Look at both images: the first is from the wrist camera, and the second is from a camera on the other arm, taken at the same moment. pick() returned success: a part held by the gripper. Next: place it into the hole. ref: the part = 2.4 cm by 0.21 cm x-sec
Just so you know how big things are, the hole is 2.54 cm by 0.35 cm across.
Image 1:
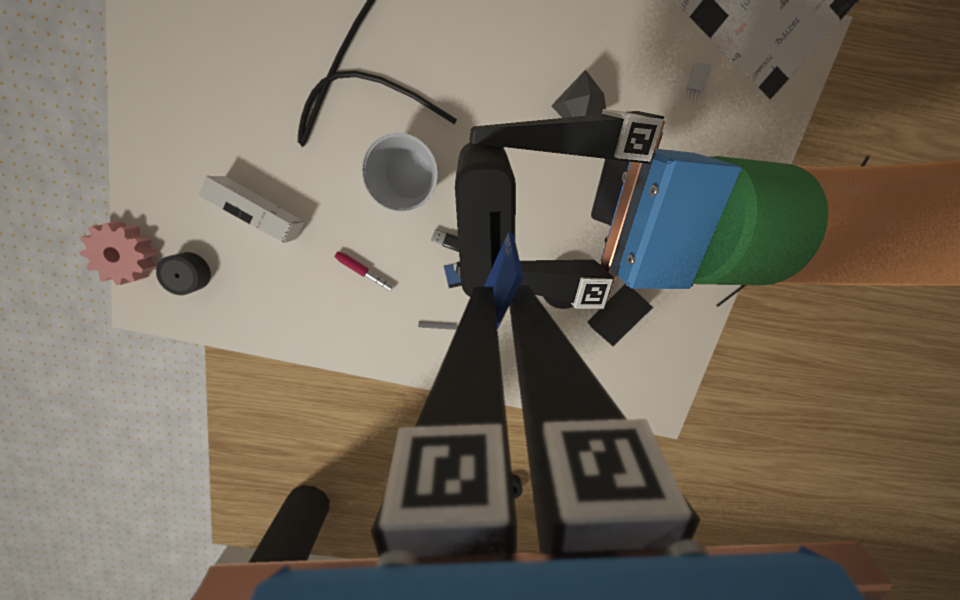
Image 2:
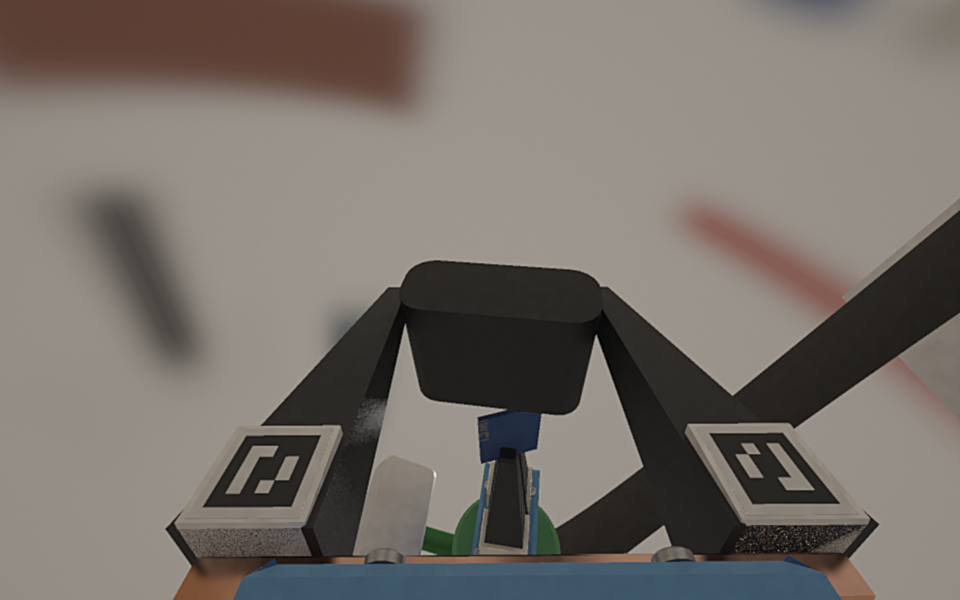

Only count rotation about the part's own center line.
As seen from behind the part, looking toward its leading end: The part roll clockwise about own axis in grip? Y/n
yes
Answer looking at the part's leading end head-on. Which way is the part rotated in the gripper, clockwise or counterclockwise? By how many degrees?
23° counterclockwise
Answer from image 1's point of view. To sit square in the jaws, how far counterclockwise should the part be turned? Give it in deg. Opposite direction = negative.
23
